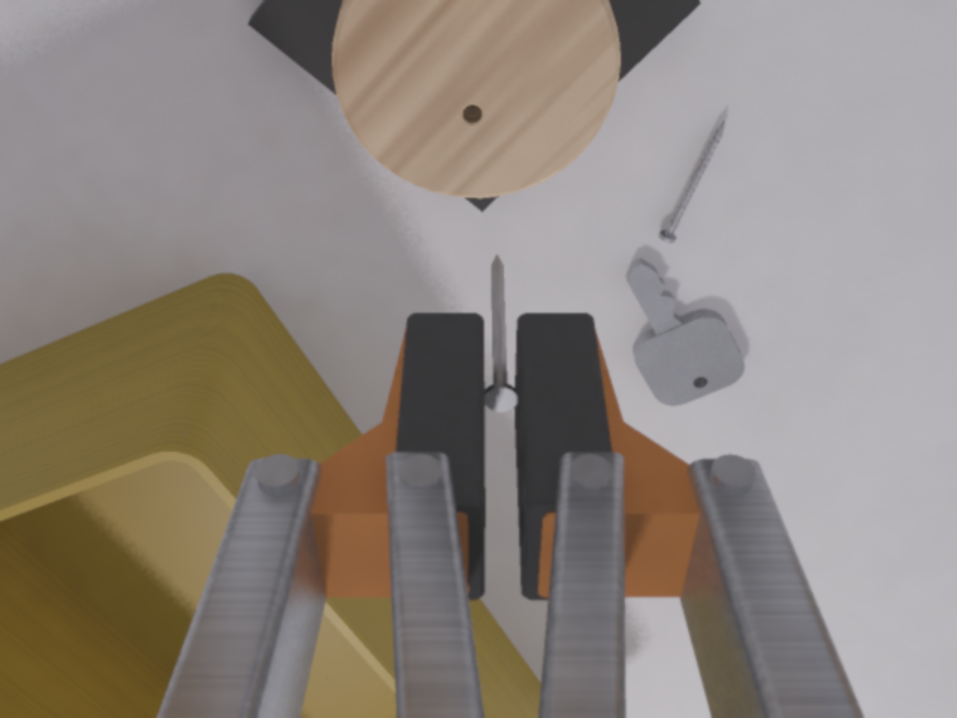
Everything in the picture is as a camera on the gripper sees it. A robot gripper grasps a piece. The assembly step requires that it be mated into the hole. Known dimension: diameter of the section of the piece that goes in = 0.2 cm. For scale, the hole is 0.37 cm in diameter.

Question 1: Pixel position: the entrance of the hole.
[472, 114]

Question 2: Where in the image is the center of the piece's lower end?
[497, 255]

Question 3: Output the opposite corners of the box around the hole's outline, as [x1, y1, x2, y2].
[462, 105, 482, 124]

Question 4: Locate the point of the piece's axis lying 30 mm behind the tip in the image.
[500, 390]

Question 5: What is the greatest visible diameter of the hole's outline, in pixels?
20 px

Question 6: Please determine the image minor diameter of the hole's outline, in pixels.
18 px

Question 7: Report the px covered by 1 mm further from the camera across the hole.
5.1

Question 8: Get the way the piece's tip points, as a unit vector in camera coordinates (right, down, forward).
[0.00, -0.66, 0.75]

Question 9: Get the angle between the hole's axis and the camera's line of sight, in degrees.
25°

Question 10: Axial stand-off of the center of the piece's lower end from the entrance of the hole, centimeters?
4.4 cm

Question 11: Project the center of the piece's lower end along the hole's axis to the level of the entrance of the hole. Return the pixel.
[489, 127]

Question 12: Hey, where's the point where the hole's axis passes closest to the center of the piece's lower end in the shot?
[476, 240]

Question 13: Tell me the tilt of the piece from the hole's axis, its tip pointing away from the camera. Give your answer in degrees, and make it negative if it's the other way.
-3

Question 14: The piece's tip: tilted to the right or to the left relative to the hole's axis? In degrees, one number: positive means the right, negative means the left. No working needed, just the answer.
1

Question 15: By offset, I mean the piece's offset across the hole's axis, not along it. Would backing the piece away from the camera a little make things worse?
Yes

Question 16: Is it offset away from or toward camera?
Away
